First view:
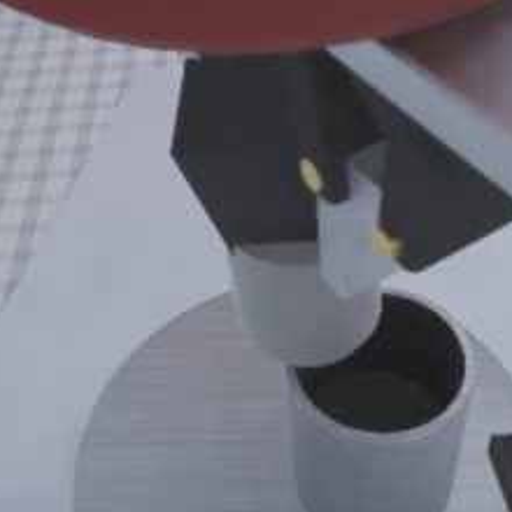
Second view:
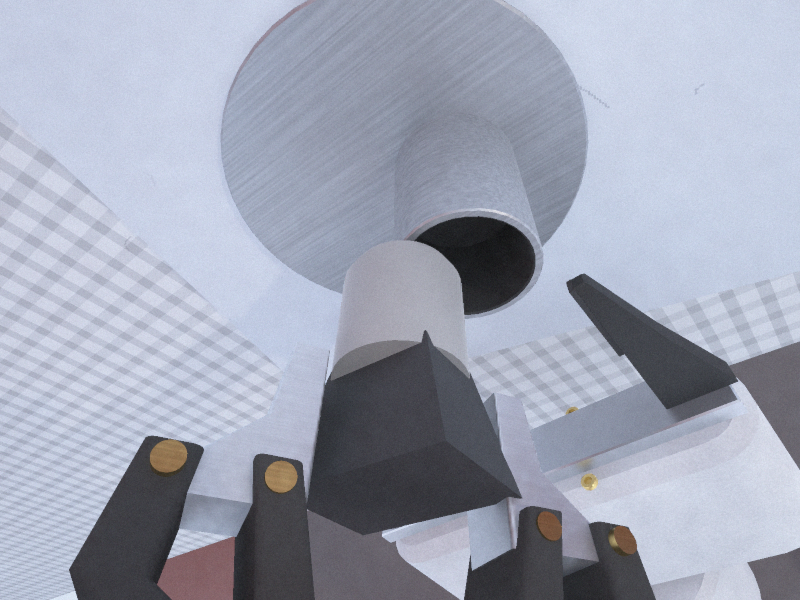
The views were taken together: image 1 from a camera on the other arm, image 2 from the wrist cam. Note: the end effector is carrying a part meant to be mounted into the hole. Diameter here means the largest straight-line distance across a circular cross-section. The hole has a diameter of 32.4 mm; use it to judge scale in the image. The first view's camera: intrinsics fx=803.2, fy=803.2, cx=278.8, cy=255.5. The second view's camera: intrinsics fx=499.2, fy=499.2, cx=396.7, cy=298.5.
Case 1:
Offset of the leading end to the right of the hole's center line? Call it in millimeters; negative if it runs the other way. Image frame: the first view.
-13.8
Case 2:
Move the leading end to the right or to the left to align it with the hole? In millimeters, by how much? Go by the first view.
Right, 13.8 mm
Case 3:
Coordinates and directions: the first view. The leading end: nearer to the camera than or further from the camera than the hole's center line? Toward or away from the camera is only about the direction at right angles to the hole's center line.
Further
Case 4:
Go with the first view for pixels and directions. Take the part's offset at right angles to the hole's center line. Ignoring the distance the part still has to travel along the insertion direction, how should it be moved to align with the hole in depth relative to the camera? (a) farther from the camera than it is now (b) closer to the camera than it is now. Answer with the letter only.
b
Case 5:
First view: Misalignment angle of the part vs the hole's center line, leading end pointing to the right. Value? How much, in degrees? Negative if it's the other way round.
1.0
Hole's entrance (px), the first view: (379, 358)
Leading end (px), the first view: (309, 317)
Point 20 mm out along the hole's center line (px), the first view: (382, 292)
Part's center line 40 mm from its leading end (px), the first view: (297, 166)
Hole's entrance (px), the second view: (467, 270)
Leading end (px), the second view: (402, 278)
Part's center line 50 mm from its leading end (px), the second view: (397, 473)
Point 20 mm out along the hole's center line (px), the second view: (475, 332)
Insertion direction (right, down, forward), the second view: [0.01, -0.72, 0.69]
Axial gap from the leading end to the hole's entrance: 2.2 mm
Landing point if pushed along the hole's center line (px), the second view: (402, 272)
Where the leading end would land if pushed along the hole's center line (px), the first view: (309, 323)
